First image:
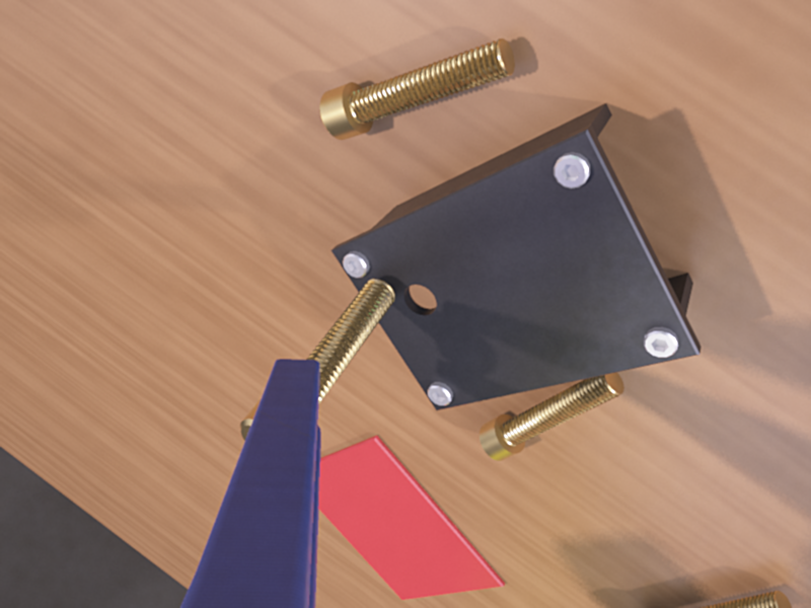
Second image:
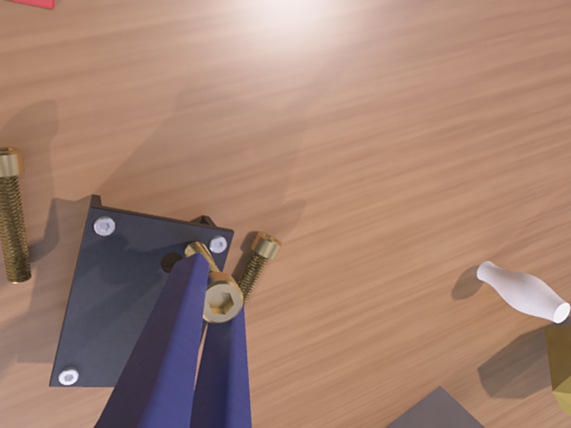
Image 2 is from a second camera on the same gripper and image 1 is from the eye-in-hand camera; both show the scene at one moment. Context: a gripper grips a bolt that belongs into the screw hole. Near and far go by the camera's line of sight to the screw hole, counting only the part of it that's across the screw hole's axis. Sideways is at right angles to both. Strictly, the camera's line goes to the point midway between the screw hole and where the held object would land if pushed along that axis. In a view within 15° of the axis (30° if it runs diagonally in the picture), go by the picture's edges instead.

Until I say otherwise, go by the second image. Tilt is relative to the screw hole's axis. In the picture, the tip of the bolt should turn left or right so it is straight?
left

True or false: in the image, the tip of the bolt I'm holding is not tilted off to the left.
True

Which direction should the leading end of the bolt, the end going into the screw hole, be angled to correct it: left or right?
left

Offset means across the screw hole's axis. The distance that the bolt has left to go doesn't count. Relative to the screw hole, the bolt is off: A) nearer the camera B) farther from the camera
A

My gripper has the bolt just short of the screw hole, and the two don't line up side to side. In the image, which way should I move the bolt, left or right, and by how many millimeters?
Left, 9.1 mm

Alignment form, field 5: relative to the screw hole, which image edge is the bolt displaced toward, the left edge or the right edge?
Right edge

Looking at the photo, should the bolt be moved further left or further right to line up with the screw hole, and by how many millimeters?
Further left, 9.1 mm

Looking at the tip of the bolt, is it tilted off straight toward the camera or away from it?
Away

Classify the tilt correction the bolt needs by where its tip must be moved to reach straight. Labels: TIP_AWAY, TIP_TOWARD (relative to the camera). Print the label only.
TIP_TOWARD
